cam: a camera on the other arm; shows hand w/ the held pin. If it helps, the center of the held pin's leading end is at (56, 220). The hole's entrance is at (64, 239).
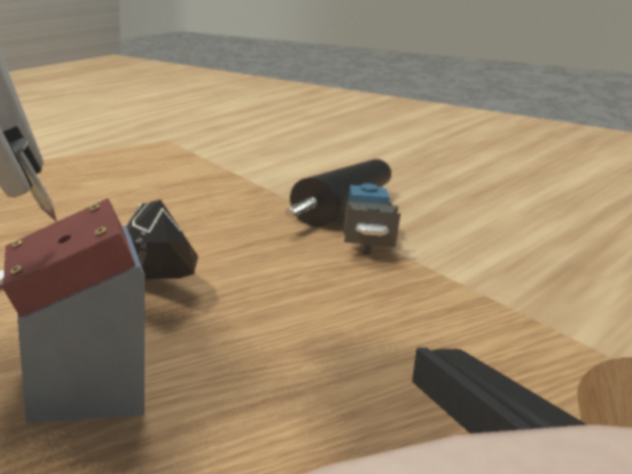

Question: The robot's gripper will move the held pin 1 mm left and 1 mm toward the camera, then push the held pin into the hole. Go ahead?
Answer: No. That move goes the wrong way. Swing the held pin's back end 3 degrees right and 4 degrees away from the camera, pivoting on its tip. Move the held pin 1 mm left and 1 mm away from the camera. Then guide it straight in.
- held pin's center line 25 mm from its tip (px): (18, 159)
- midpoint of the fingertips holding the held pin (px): (28, 182)
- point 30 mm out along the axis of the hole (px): (23, 163)
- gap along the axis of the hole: 8 mm
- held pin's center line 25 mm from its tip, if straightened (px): (21, 156)
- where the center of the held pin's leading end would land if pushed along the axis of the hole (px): (65, 239)
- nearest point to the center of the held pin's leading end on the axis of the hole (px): (54, 220)
